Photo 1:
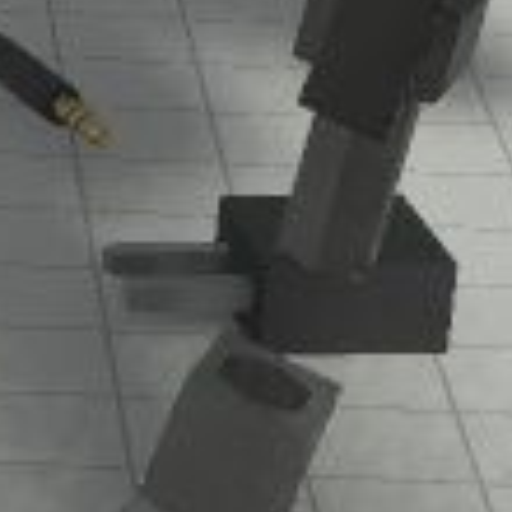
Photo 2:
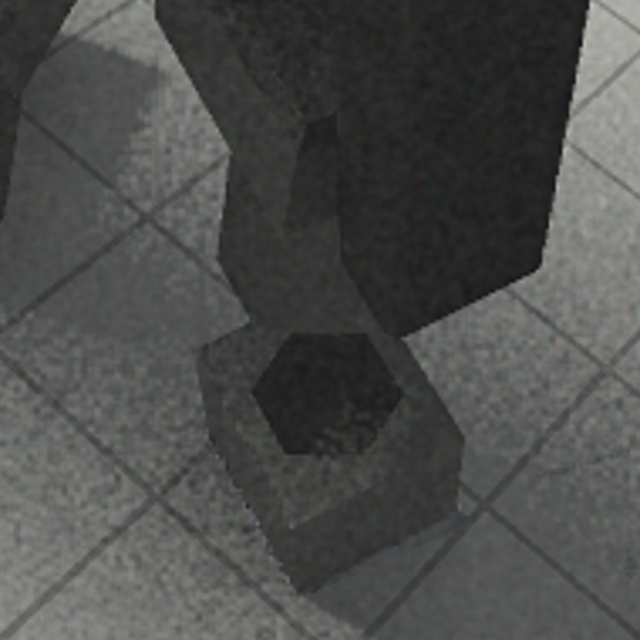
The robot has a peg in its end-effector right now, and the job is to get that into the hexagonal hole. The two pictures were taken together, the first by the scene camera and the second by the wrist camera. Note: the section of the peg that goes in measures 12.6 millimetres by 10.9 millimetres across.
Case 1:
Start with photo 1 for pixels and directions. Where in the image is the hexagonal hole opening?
(264, 383)
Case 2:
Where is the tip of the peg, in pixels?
(325, 256)
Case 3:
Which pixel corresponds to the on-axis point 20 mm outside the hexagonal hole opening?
(324, 242)
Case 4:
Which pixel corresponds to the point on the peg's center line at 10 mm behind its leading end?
(347, 178)
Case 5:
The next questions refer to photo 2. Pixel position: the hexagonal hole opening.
(327, 392)
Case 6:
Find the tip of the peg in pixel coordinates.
(299, 268)
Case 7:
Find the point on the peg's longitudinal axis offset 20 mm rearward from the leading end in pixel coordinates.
(331, 122)
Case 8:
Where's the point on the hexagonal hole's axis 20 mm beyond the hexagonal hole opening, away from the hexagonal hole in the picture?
(323, 281)
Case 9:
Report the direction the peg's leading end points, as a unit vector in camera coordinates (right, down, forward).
[-0.11, 0.56, 0.82]
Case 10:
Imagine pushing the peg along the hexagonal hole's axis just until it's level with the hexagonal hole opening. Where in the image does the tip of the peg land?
(306, 377)
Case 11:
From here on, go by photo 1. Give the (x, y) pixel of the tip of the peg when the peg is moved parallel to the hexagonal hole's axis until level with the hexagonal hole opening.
(266, 392)
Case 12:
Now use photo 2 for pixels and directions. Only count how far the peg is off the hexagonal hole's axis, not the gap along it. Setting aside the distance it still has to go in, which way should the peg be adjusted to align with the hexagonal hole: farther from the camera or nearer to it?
Nearer
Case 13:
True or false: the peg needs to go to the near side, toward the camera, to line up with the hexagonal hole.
True
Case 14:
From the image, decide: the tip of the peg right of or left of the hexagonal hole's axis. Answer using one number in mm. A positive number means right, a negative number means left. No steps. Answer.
-2
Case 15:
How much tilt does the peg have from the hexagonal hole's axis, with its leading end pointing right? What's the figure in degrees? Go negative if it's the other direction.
-8
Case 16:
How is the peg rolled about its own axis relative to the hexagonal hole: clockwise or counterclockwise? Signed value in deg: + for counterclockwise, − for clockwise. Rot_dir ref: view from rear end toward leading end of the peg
0
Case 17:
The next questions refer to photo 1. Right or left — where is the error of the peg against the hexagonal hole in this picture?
Right
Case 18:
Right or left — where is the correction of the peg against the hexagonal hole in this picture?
Left
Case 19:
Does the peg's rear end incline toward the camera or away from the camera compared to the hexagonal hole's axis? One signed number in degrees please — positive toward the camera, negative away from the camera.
-4
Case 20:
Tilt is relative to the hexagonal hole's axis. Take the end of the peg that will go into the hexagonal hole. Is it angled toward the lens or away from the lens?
Toward the lens
